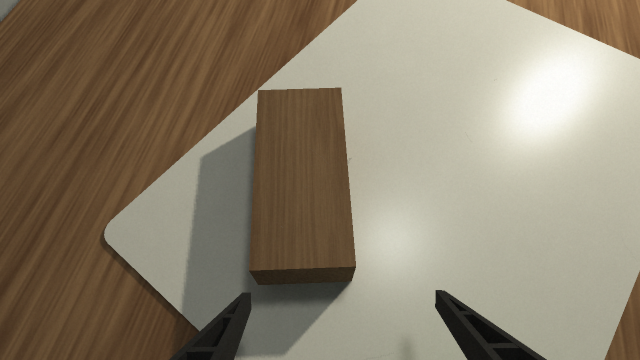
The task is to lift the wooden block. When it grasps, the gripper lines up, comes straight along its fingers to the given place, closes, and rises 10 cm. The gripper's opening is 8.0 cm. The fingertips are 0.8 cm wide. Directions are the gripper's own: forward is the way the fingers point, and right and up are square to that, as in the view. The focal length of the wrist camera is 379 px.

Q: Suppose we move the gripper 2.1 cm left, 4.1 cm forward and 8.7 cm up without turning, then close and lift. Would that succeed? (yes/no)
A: no

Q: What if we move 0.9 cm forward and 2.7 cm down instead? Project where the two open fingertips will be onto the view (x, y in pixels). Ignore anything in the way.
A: (256, 346) and (427, 344)

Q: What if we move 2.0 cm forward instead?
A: (258, 283) and (422, 281)
